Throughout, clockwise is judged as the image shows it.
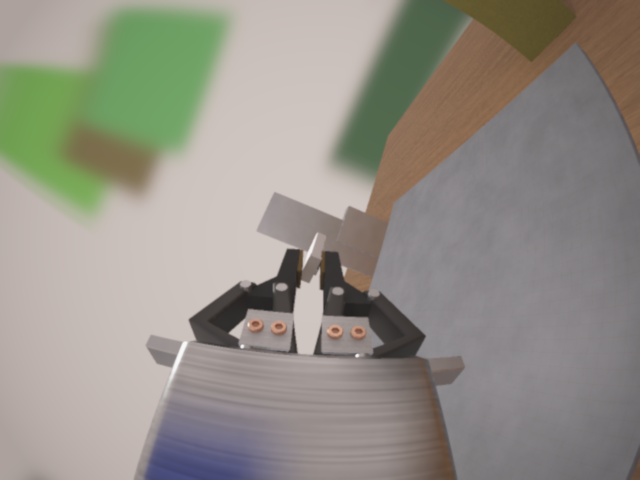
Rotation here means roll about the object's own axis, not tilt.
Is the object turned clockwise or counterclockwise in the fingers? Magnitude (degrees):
Clockwise, 17.7°
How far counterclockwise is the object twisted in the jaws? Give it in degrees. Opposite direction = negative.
-17.7
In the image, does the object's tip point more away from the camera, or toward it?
Away
